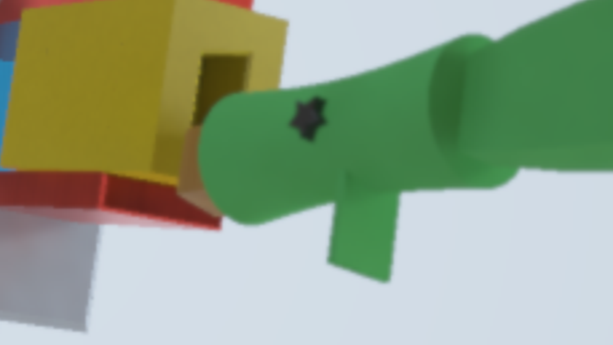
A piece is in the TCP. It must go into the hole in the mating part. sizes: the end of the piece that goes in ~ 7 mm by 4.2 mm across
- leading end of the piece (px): (200, 169)
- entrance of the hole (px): (221, 94)
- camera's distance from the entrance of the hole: 14.2 cm
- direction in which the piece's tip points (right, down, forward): [-0.51, 0.13, 0.85]
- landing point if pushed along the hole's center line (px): (188, 168)

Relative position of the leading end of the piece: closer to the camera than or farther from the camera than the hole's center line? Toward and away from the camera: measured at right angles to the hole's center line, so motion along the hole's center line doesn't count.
closer

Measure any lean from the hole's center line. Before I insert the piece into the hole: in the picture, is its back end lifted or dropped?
Lifted

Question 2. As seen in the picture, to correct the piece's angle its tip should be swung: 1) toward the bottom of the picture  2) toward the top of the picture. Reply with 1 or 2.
2

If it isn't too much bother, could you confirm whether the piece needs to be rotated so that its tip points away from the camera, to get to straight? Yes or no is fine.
Yes

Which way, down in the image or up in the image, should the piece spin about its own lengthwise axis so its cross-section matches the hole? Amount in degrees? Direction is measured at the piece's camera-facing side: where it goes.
down, 7°

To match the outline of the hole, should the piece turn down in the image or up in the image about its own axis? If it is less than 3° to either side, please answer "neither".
down

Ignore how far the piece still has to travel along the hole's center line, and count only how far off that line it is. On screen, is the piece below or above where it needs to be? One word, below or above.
below

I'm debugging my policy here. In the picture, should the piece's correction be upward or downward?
Upward
